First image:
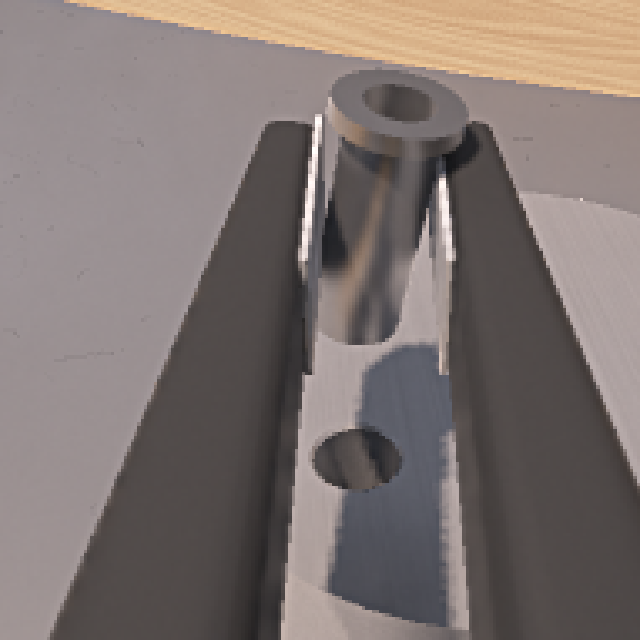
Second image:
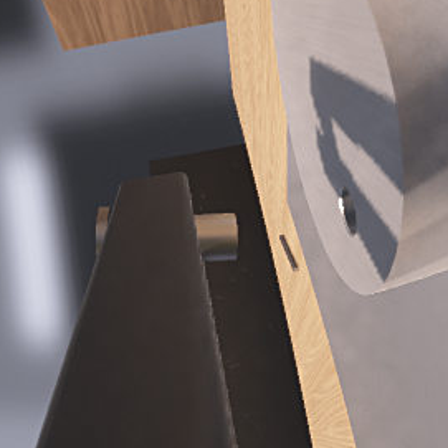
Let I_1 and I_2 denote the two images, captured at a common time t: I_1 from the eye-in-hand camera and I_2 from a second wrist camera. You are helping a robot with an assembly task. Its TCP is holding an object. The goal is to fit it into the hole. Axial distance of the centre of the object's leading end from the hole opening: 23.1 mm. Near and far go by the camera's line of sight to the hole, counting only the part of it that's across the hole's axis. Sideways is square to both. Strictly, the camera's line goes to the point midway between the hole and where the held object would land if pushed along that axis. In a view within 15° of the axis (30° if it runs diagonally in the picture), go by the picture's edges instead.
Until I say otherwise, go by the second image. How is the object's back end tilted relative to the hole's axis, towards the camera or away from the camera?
towards

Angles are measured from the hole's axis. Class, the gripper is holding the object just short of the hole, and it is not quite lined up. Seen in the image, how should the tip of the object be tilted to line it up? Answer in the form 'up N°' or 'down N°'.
up 8°

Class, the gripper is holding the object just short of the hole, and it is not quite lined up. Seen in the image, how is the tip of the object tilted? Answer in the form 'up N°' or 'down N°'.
down 8°

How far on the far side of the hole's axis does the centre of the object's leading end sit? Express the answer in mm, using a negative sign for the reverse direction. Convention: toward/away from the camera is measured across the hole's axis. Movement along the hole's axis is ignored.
0.1
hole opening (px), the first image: [356, 456]
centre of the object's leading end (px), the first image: [353, 315]
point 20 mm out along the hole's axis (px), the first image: [355, 336]
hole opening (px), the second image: [347, 211]
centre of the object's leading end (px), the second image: [234, 236]
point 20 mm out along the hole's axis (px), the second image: [250, 233]
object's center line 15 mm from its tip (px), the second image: [157, 239]
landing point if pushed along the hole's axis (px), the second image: [347, 211]
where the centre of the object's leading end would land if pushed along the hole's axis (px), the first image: [356, 456]
